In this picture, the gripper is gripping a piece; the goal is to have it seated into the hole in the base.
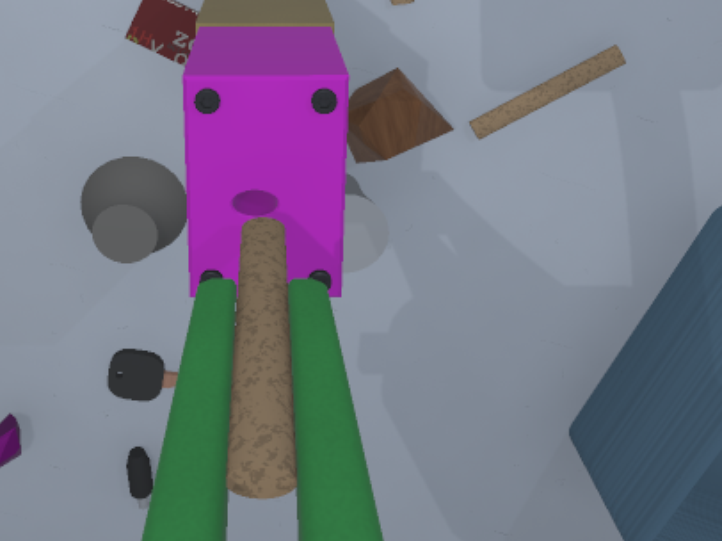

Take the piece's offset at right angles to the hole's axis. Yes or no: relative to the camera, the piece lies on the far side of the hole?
Yes

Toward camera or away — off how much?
2.1 mm away from the camera.

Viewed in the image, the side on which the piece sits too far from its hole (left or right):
Right

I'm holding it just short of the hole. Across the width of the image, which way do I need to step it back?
To the left.
